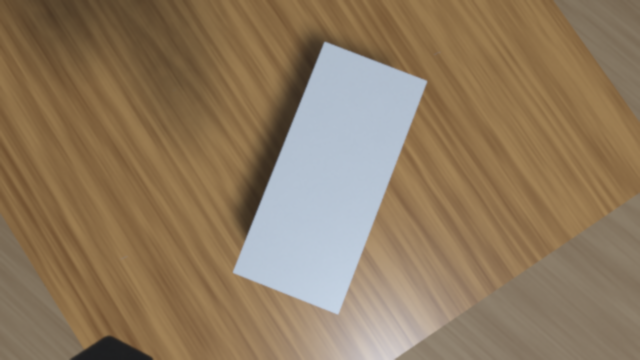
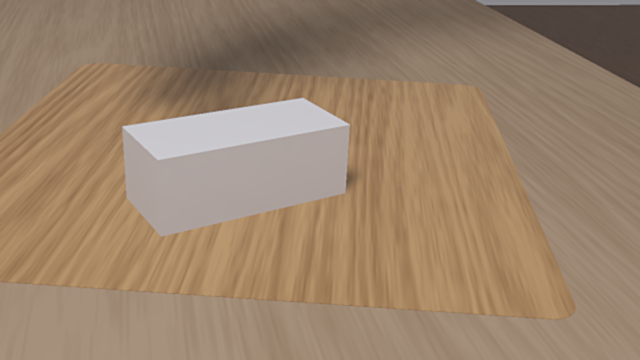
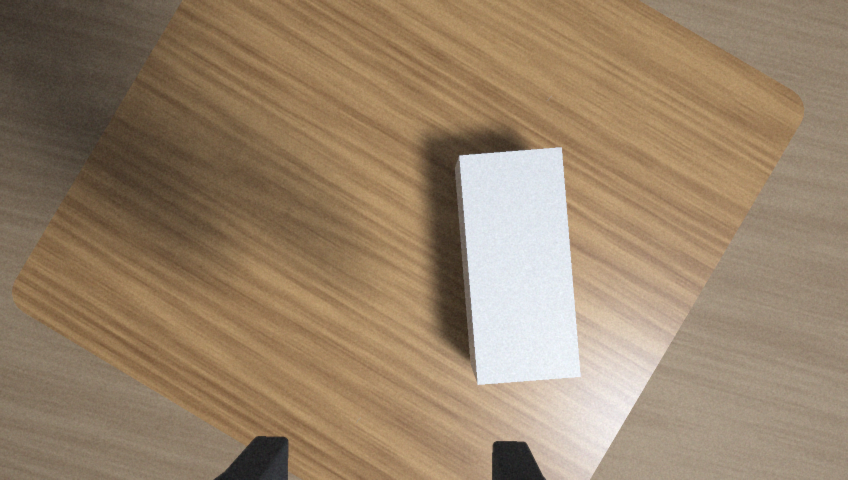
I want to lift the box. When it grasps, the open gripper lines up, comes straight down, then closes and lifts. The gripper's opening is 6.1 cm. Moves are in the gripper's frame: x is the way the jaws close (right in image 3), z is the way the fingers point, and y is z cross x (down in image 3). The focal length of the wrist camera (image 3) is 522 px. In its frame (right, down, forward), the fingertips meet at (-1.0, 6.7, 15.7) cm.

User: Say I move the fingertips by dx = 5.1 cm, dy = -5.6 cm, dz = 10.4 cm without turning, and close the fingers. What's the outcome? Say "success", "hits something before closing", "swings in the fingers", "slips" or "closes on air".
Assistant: success

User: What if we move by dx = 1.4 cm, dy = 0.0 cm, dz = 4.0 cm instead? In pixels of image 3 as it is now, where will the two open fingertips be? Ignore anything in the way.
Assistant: (352, 418) and (514, 421)

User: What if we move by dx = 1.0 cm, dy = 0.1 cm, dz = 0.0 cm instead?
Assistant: (323, 466) and (525, 470)
